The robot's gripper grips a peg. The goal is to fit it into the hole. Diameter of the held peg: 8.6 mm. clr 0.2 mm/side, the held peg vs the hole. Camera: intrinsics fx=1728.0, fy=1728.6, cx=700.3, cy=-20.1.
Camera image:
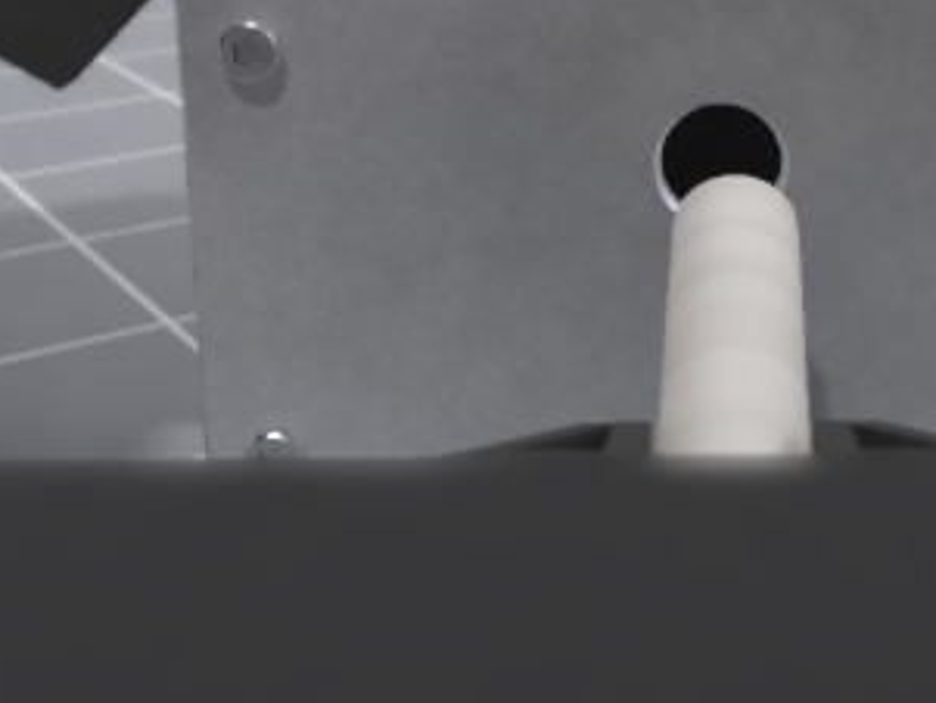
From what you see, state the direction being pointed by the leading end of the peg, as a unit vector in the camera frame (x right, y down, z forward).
[0.02, -0.39, 0.92]
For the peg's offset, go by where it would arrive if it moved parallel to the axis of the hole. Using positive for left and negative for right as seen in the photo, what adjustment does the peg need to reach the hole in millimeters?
+0.9 mm
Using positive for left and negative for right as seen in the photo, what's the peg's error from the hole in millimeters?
-0.9 mm
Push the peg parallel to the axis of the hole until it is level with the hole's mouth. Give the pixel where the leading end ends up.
(734, 193)
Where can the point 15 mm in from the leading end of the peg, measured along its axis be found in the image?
(734, 353)
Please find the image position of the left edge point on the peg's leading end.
(683, 225)
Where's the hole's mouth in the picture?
(721, 165)
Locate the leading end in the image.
(735, 225)
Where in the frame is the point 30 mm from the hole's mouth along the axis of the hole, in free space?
(720, 317)
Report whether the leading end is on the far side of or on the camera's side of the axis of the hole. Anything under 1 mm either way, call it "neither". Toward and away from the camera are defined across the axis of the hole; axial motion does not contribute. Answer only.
Far side
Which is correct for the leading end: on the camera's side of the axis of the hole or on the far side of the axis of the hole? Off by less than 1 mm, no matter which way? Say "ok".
Far side
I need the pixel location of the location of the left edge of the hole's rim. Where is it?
(660, 165)
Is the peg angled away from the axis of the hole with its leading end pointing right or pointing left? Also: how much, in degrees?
1° right
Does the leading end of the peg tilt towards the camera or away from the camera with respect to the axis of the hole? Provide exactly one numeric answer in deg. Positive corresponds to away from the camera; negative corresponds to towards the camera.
-13
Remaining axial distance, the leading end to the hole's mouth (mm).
7.4 mm
